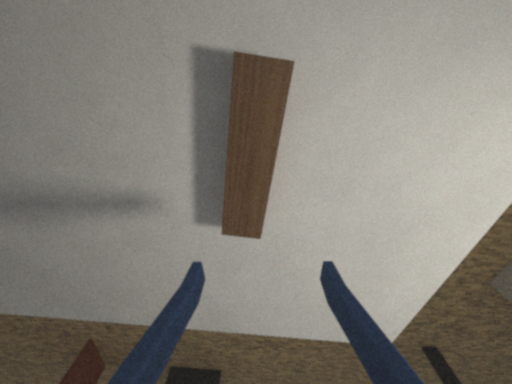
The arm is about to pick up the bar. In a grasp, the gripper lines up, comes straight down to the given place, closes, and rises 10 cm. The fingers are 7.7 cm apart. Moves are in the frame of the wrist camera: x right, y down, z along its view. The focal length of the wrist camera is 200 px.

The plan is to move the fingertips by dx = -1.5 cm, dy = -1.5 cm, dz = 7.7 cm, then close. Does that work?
Yes.

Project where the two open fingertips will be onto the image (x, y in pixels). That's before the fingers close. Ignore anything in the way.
[208, 227] and [282, 226]

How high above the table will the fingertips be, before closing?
1.3 cm

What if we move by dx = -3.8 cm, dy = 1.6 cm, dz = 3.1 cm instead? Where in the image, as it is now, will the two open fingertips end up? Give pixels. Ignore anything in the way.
[167, 275] and [261, 275]

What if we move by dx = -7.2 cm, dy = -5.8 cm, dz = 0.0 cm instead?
[94, 183] and [210, 181]
